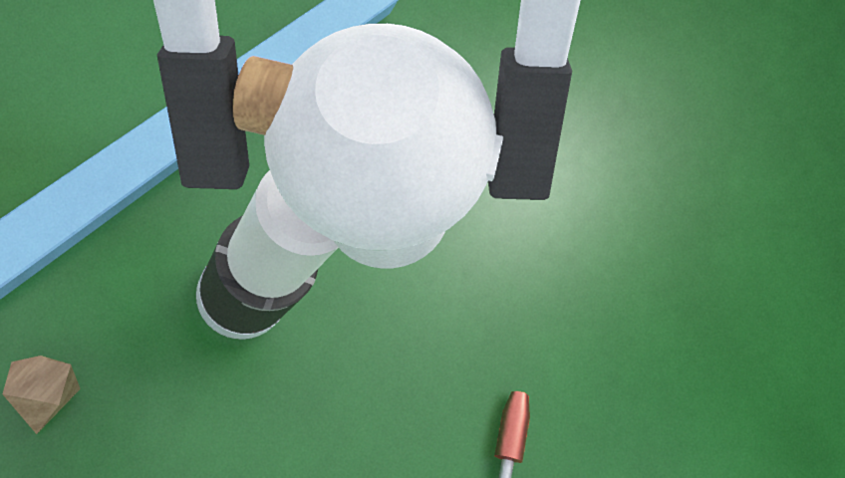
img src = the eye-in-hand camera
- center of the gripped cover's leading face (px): (387, 208)
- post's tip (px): (309, 203)
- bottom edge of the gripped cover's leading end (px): (386, 268)
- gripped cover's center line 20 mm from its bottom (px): (383, 168)
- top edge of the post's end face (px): (311, 164)
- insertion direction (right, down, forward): [-0.38, 0.30, 0.87]
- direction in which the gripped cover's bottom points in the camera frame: [-0.02, 0.32, 0.95]
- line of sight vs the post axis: 25 degrees
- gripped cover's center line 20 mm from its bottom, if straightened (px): (424, 172)
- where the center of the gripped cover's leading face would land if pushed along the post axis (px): (375, 219)
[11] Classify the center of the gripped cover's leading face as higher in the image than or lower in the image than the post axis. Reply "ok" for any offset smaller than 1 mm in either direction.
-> lower
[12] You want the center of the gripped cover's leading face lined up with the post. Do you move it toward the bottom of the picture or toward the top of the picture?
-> up
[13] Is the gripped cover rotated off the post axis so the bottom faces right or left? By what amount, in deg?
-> 22 degrees right
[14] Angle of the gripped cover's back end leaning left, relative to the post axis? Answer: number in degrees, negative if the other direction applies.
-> 22
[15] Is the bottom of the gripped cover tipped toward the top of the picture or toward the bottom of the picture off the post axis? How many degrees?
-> 0 degrees
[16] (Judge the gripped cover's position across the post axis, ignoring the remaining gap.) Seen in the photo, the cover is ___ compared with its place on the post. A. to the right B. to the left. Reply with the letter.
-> A
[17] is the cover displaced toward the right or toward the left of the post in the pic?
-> toward the right
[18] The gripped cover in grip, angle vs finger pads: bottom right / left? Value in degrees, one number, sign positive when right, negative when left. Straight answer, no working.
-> 1
